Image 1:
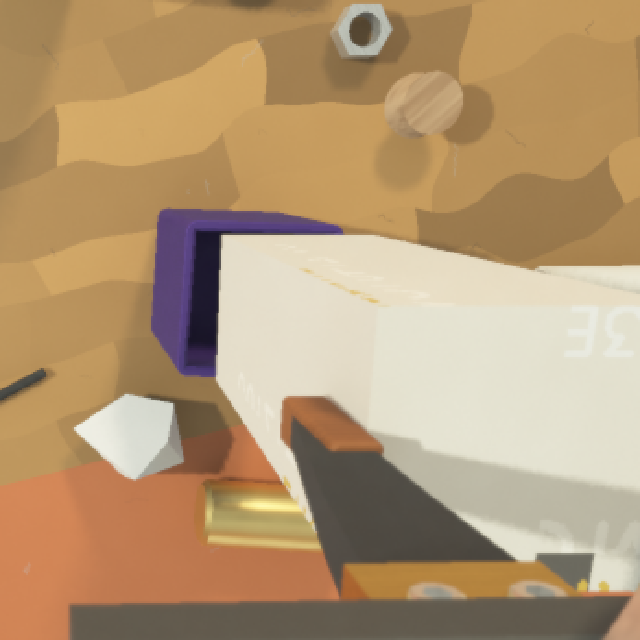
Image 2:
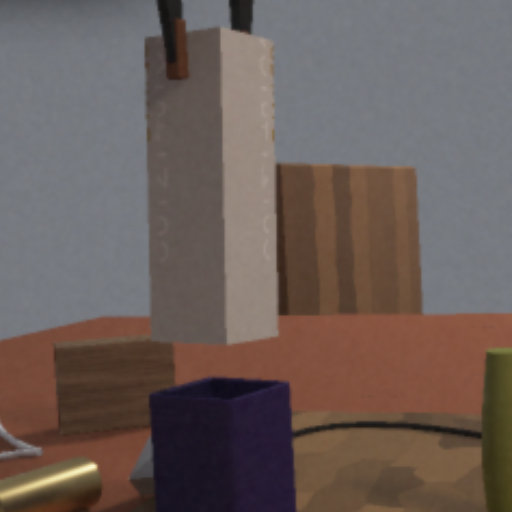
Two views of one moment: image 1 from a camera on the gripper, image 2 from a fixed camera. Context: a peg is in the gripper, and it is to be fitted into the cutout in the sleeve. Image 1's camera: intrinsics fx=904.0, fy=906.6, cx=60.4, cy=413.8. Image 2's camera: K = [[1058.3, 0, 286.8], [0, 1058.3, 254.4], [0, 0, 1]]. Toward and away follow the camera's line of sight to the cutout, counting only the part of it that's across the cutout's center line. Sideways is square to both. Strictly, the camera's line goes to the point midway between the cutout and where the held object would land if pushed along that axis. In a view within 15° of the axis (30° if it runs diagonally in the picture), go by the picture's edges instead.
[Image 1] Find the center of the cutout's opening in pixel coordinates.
(259, 302)
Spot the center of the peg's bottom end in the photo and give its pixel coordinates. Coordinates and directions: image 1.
(292, 308)
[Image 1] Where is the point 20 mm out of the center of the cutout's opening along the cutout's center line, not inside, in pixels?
(276, 313)
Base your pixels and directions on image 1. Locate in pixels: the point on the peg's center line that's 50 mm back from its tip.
(344, 342)
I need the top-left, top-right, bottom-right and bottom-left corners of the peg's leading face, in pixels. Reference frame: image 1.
(222, 234), (371, 234), (359, 380), (216, 379)
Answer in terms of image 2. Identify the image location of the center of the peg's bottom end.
(215, 338)
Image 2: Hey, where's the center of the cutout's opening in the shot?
(220, 387)
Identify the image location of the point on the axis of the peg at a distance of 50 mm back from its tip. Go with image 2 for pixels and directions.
(213, 224)
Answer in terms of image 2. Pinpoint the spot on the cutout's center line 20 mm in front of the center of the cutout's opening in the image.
(217, 342)
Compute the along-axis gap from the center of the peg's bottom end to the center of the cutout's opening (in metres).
0.0224 m
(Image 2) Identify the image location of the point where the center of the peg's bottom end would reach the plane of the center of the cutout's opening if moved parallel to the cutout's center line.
(218, 389)
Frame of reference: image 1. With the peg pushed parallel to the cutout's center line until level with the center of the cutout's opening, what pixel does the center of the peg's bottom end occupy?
(271, 296)
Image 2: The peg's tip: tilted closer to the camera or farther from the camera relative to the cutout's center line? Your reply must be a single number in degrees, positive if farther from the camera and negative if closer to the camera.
-1.8
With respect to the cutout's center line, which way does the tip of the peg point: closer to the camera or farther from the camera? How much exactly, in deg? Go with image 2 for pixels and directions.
closer, 1.8°
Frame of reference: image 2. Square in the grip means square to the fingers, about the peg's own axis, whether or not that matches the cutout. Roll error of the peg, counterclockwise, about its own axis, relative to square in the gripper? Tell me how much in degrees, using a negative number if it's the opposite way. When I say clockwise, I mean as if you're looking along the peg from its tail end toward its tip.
0.0
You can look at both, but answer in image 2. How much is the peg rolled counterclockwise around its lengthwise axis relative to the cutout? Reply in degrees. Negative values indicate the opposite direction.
1.9
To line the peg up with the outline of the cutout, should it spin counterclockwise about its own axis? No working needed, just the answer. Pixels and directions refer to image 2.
no
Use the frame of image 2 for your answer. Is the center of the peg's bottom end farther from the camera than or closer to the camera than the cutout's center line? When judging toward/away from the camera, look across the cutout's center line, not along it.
closer
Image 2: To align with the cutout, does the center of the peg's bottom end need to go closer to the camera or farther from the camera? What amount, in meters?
farther, 0.0038 m
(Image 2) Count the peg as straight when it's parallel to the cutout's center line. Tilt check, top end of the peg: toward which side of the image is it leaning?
Right
